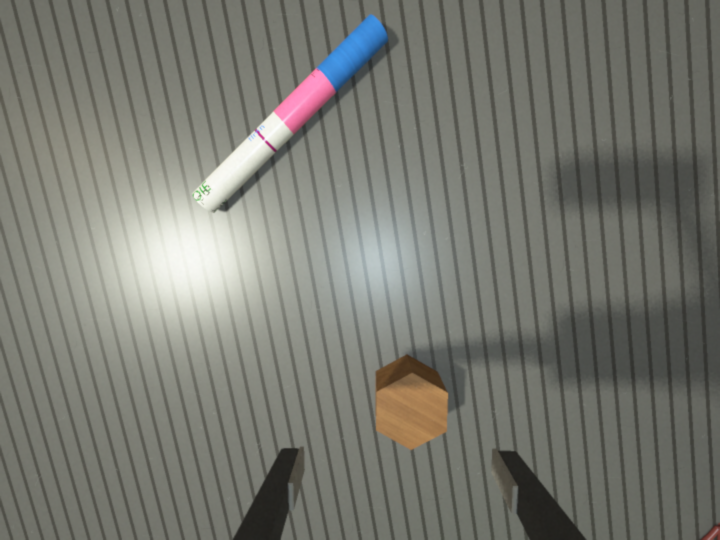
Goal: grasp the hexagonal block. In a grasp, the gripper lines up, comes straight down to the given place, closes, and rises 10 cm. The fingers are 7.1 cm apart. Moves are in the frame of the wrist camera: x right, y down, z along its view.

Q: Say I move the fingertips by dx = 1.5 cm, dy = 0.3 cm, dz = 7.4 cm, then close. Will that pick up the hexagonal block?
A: Yes.

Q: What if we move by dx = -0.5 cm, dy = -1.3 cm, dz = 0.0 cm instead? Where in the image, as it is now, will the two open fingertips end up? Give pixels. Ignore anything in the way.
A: (292, 422) and (479, 424)

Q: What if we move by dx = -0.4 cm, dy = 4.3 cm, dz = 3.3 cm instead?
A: (306, 510) and (455, 512)

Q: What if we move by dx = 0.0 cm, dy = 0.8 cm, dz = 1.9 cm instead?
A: (311, 452) and (474, 454)

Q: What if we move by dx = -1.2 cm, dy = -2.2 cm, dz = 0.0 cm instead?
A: (273, 400) and (459, 401)
